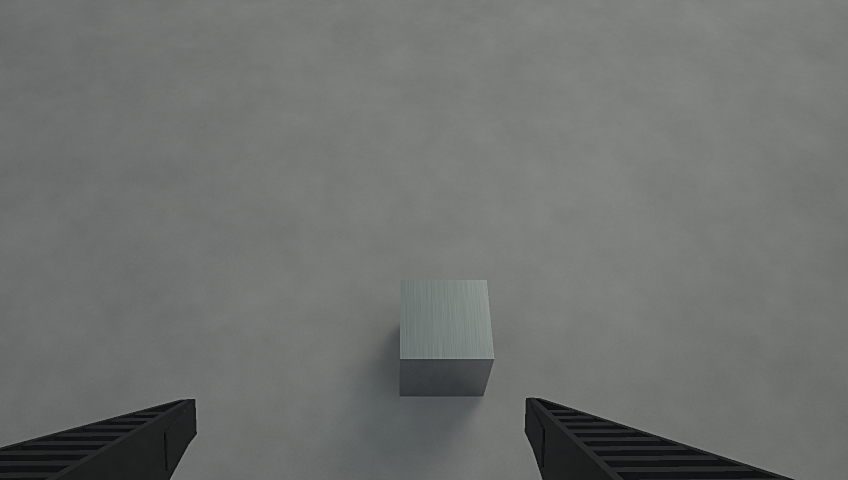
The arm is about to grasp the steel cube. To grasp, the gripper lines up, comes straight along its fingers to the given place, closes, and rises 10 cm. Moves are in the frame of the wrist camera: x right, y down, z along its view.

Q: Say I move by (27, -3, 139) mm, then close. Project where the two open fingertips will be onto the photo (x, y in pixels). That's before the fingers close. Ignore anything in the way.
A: (361, 324) and (531, 324)

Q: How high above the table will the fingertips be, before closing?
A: 35 mm

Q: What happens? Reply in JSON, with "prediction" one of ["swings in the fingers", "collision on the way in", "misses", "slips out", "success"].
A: {"prediction": "success"}

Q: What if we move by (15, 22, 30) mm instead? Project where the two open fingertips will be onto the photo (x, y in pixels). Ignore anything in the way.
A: (282, 457) and (555, 455)

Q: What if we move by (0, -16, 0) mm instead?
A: (197, 353) and (526, 353)

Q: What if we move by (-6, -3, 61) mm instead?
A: (246, 357) and (480, 357)

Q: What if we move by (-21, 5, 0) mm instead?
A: (113, 436) and (443, 434)
